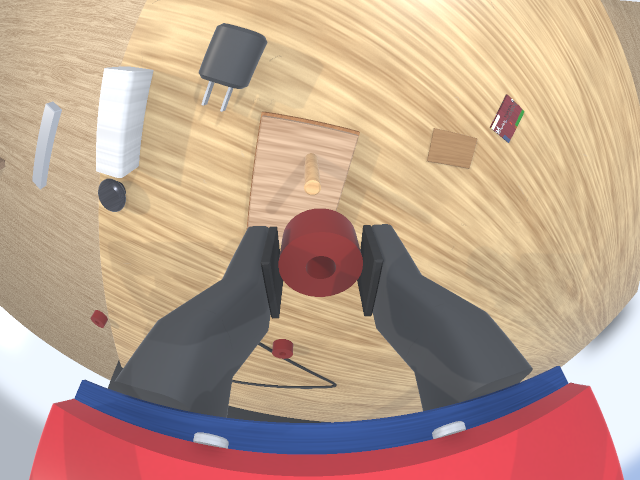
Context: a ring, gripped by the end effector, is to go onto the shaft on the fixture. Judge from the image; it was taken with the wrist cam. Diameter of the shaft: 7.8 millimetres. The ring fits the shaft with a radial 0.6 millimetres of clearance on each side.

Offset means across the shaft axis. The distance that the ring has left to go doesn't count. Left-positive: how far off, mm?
-1.5 mm

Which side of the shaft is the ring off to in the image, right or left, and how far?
Right, 1.5 mm

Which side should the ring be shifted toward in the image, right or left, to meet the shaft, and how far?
Left, 1.5 mm

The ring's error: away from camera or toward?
Away from the camera.
